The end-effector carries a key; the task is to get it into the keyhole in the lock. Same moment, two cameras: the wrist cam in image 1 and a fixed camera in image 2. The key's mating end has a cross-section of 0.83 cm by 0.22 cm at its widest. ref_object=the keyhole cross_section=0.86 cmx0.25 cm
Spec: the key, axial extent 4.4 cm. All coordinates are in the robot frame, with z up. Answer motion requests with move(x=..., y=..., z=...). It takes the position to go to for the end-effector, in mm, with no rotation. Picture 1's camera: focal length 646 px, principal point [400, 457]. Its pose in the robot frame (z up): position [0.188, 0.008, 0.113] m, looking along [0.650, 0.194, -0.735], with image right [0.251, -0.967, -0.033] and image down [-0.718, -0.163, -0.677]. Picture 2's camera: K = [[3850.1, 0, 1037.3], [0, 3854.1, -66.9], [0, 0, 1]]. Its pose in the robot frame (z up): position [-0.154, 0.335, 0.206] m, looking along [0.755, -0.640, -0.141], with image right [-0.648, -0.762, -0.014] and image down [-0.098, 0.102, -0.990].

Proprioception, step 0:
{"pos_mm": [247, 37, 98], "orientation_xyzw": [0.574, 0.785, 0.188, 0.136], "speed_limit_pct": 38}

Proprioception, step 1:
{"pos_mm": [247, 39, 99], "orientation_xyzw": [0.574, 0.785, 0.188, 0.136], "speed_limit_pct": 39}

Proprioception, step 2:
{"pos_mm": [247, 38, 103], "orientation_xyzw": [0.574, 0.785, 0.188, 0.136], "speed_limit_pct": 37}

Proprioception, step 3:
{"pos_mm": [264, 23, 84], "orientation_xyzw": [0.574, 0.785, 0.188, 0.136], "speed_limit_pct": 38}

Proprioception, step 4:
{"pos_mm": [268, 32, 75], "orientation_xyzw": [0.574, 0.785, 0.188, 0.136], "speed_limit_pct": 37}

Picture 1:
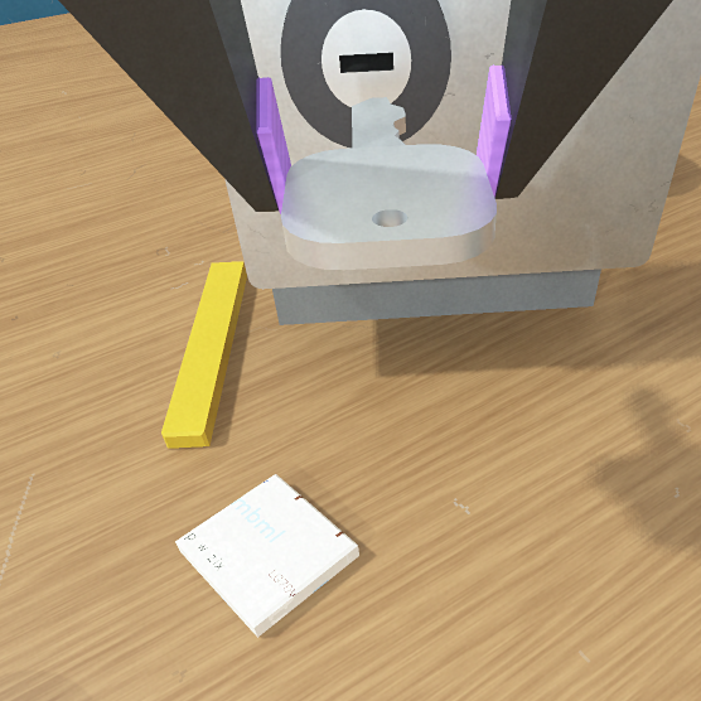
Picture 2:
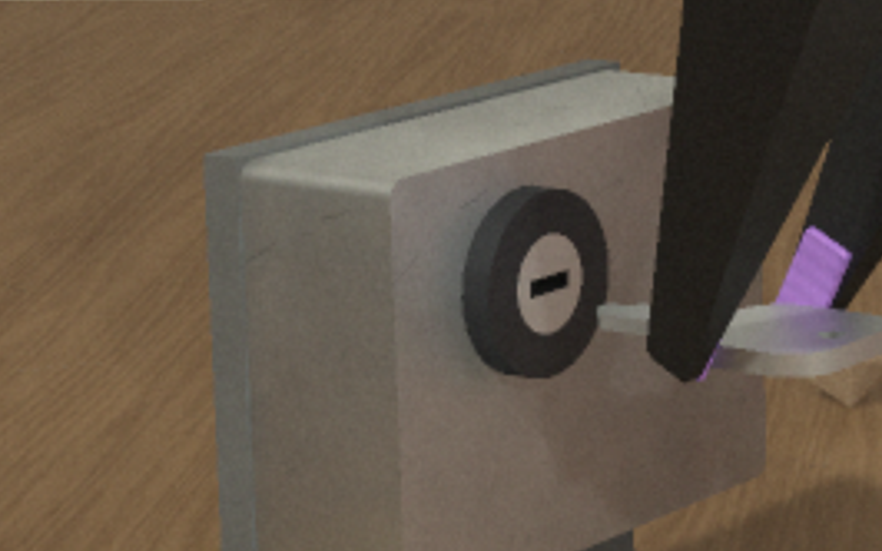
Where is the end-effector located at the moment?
[268, 32, 75]

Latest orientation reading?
[0.574, 0.785, 0.188, 0.136]
